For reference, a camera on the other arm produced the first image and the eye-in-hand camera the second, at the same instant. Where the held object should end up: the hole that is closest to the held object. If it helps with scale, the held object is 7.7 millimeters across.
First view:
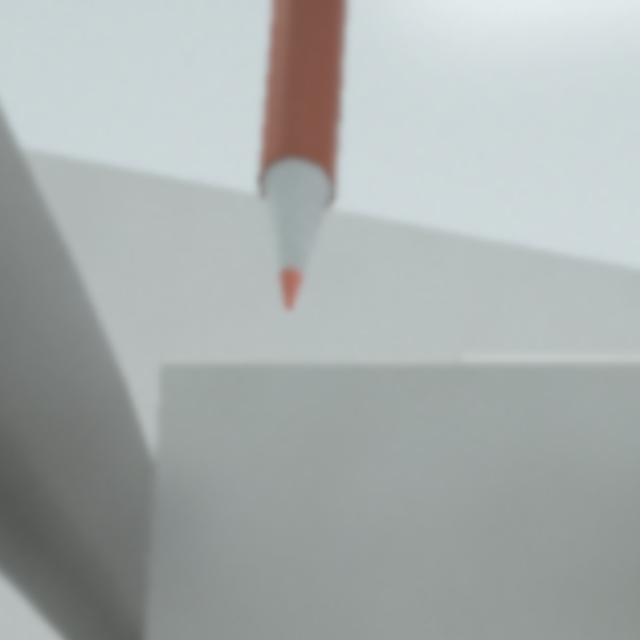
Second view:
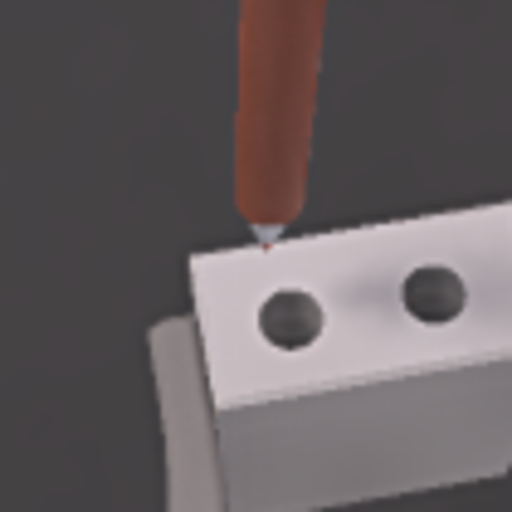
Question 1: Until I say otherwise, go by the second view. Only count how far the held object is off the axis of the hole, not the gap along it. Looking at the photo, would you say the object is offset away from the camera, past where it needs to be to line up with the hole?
Yes
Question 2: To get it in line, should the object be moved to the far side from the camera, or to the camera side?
To the camera side, 3.0 mm.
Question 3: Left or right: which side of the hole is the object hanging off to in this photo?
left
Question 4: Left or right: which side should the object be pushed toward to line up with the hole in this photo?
right
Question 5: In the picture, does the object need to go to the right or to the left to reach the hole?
It needs to go to the right.
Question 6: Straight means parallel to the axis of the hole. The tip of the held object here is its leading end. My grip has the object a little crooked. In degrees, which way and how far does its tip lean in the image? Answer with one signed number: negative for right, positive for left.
2°
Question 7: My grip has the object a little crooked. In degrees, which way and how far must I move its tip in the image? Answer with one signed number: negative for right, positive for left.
-2°
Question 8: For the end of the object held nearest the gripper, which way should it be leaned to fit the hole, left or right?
left
